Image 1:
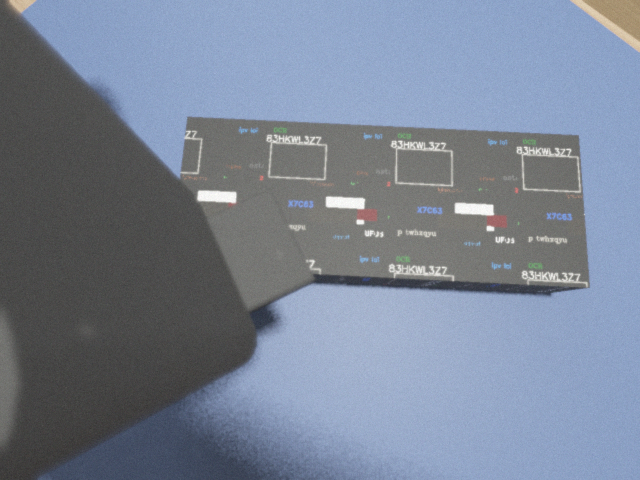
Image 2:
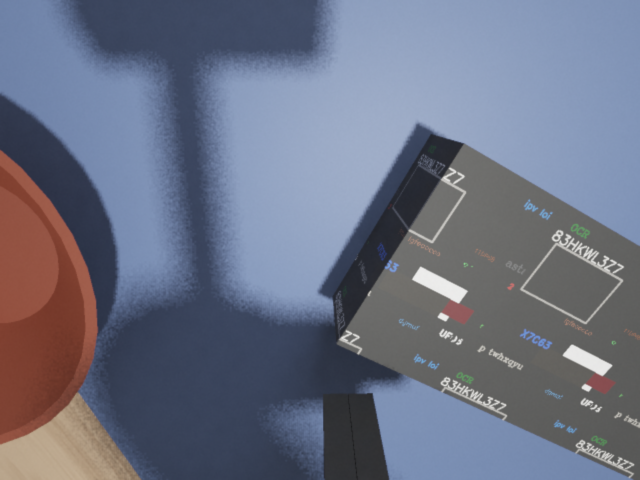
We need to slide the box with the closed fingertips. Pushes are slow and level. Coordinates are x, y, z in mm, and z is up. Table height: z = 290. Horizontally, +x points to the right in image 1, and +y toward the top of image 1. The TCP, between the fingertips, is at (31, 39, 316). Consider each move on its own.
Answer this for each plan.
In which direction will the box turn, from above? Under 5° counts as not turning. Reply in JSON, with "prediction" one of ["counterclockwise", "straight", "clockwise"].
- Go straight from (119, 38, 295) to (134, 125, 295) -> {"prediction": "counterclockwise"}
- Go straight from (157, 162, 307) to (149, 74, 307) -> {"prediction": "clockwise"}
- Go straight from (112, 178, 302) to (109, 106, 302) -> {"prediction": "straight"}
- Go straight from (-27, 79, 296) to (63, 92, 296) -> {"prediction": "straight"}
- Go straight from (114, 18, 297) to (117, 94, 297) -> {"prediction": "counterclockwise"}
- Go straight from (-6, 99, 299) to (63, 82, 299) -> {"prediction": "counterclockwise"}
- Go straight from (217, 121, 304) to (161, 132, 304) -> {"prediction": "counterclockwise"}
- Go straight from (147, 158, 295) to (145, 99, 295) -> {"prediction": "clockwise"}
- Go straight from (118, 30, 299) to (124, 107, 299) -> {"prediction": "counterclockwise"}
